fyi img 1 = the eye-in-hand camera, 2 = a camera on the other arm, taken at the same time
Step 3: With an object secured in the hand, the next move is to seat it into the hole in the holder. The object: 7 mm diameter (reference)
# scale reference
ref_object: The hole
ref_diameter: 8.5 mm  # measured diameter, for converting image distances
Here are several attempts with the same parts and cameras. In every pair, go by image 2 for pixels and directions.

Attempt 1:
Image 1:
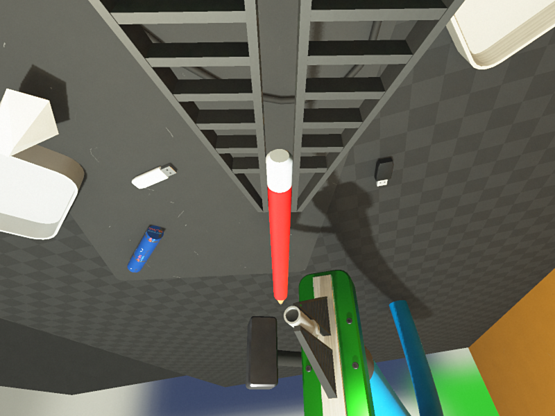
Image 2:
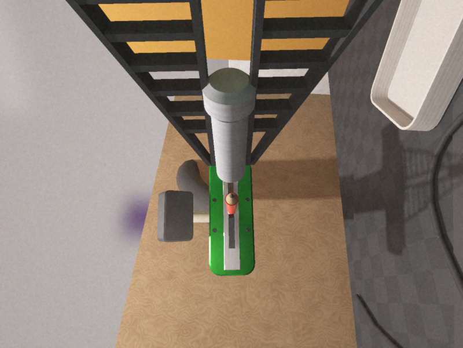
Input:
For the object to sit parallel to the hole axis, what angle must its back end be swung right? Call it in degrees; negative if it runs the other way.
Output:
0

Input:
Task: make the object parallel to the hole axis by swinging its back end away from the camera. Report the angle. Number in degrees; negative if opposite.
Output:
-21

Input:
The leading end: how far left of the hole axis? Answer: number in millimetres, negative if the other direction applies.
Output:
-0.2

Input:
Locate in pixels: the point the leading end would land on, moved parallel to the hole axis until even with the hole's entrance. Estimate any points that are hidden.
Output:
(231, 169)

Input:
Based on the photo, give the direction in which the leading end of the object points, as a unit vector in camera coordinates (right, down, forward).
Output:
[0.00, -0.21, -0.98]

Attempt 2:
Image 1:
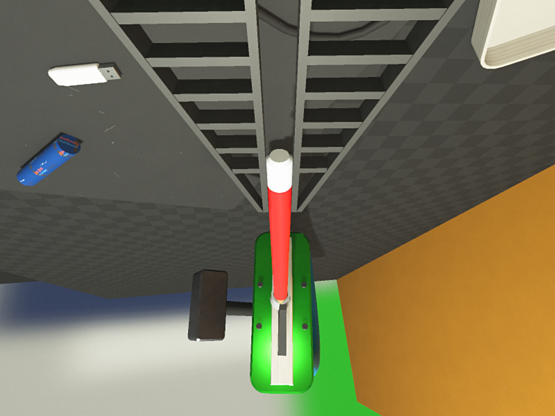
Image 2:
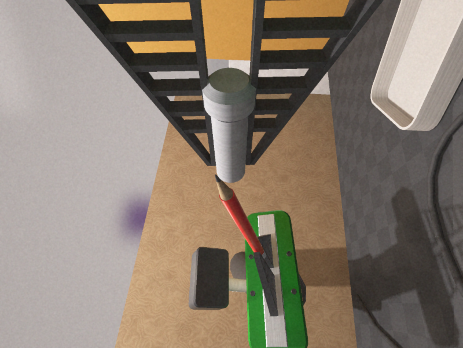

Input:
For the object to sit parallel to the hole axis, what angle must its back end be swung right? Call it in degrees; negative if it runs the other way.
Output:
-14

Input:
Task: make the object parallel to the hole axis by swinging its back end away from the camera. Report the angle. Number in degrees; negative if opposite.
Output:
1

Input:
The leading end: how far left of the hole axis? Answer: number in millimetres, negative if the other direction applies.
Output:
6.2

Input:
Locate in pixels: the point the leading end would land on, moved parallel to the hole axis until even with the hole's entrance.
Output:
(215, 170)

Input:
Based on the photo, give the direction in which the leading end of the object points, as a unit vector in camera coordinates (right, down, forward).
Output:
[-0.25, -0.53, -0.81]

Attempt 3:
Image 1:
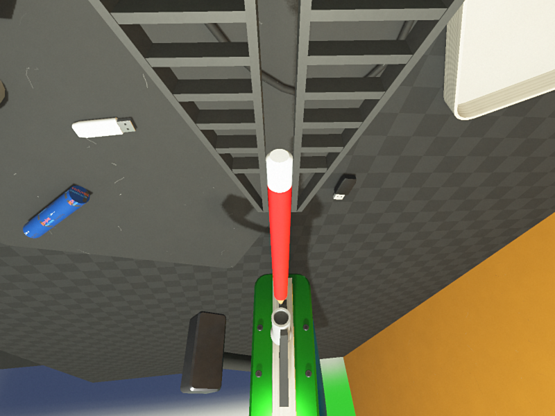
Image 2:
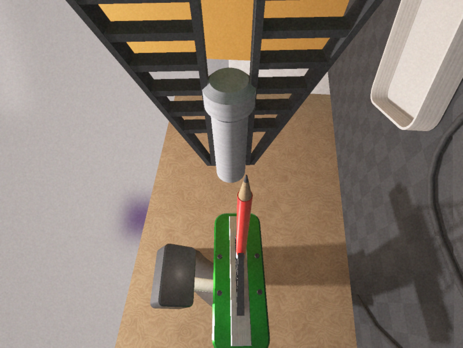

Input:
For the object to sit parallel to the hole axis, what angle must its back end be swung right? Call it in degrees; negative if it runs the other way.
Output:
0

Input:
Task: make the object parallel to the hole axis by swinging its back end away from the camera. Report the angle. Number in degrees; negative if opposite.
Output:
0

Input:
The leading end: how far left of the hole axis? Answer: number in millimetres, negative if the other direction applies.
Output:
-6.1

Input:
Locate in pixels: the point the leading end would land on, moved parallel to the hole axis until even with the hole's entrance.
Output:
(246, 170)

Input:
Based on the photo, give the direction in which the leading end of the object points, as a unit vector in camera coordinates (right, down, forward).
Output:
[-0.01, -0.55, -0.84]

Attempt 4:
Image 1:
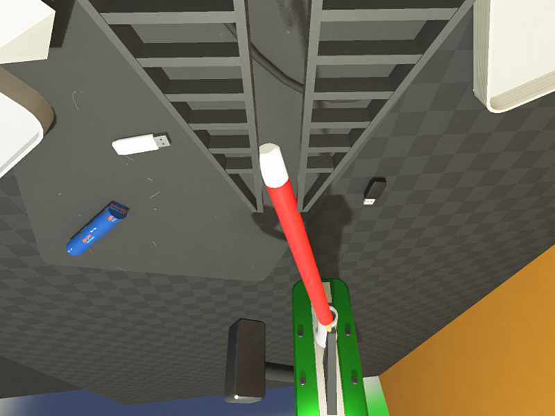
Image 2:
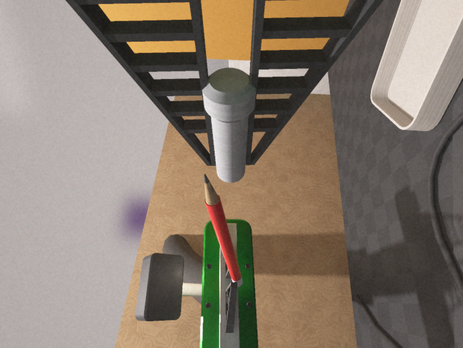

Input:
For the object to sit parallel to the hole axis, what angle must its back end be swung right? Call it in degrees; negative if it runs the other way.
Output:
-6

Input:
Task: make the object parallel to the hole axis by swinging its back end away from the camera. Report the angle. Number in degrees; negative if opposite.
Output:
11

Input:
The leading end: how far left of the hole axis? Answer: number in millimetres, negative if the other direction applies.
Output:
10.3

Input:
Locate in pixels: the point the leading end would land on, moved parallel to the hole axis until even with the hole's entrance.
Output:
(204, 170)

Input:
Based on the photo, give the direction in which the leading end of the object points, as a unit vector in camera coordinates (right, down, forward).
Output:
[-0.13, -0.68, -0.73]

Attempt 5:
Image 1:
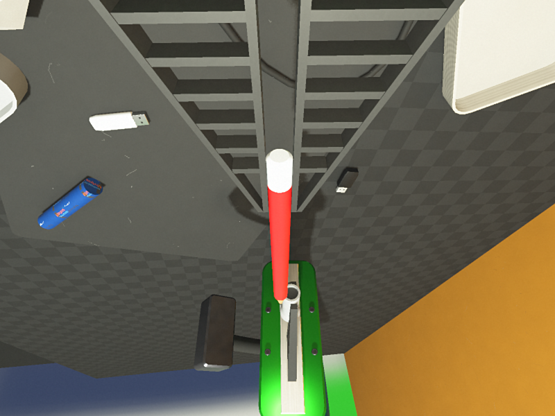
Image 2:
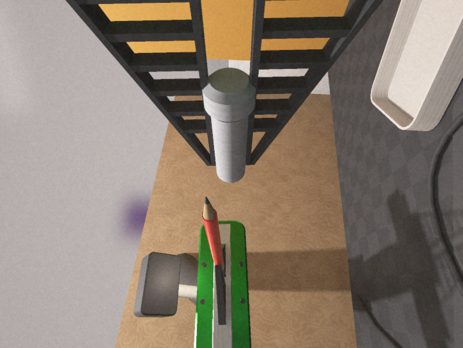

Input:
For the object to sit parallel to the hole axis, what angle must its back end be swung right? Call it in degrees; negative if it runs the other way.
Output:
0

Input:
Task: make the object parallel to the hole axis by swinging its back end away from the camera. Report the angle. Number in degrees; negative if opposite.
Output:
0

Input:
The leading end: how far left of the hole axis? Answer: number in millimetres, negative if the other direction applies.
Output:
10.8

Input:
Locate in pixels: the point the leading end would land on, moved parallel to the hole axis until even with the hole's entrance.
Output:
(203, 185)

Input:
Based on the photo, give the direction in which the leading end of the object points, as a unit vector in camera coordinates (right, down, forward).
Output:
[-0.01, -0.55, -0.84]

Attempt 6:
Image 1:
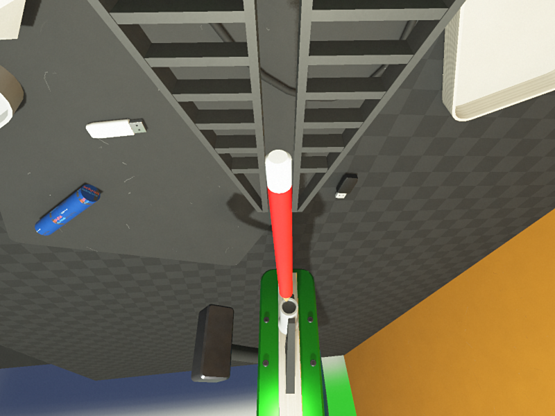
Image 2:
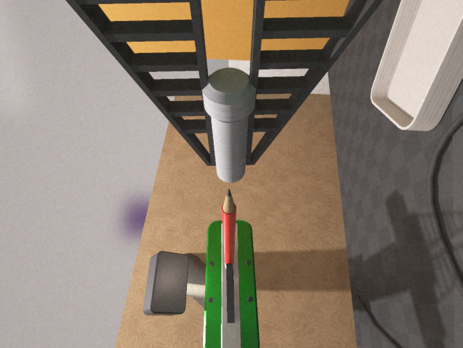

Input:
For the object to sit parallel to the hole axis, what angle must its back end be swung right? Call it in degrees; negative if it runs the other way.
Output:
1

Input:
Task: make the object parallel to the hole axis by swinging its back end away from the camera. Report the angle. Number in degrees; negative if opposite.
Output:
2

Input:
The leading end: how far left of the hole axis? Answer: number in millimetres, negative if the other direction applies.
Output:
1.0

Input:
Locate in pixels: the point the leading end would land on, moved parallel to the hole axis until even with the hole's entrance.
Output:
(228, 174)

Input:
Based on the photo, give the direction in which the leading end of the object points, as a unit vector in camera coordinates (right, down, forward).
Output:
[0.00, -0.57, -0.82]
